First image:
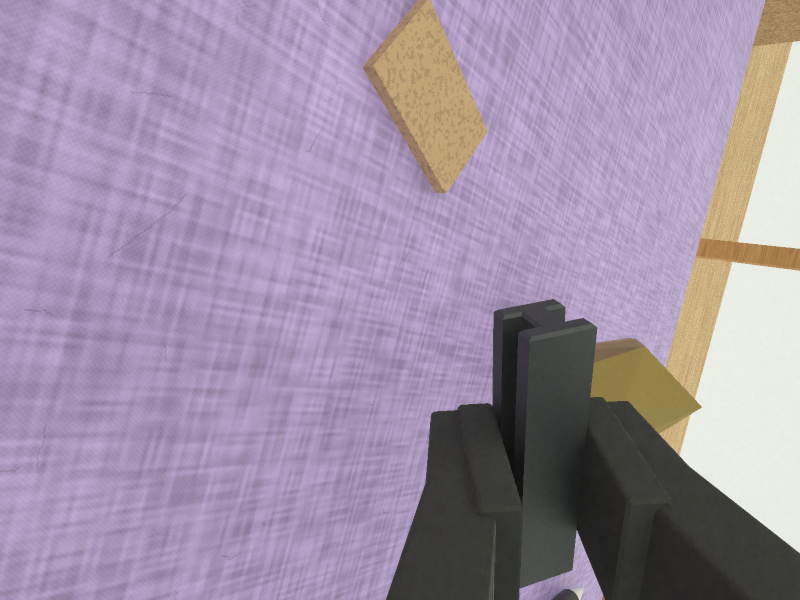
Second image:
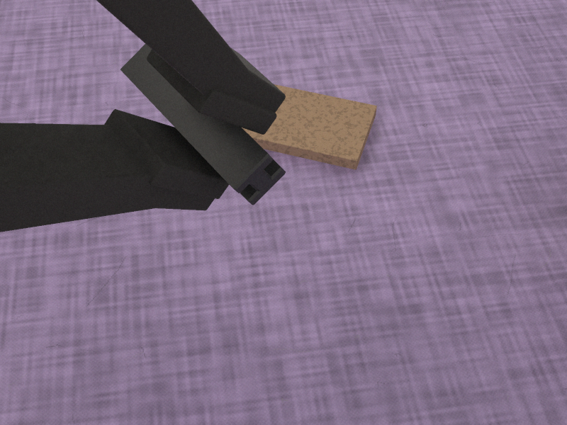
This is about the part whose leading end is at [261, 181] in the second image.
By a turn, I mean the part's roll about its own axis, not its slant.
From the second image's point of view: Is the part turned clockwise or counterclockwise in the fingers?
Clockwise
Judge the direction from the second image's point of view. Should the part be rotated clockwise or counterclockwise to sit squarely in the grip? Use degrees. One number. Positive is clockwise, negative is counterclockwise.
-17
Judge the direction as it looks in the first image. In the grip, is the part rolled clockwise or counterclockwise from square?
Counterclockwise
